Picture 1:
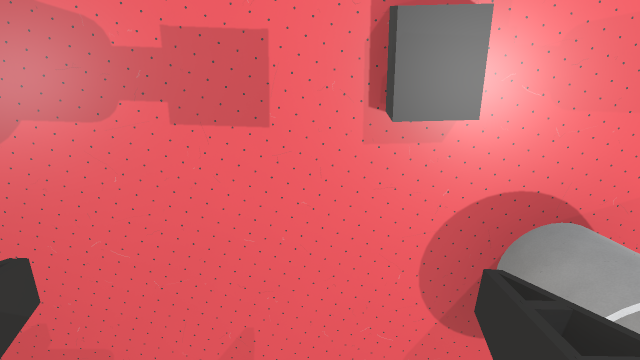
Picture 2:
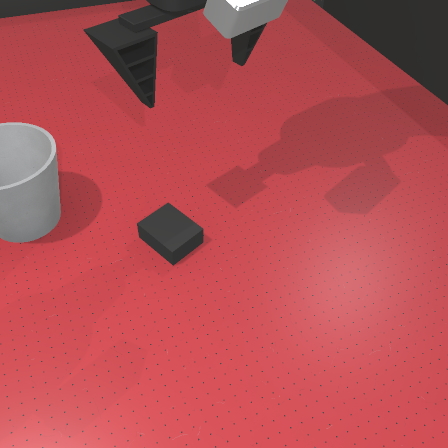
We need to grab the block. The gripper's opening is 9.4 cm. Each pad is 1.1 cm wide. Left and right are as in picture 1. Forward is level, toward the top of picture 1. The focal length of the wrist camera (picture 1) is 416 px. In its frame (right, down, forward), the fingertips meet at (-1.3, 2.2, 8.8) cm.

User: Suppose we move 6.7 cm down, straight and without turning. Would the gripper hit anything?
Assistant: No
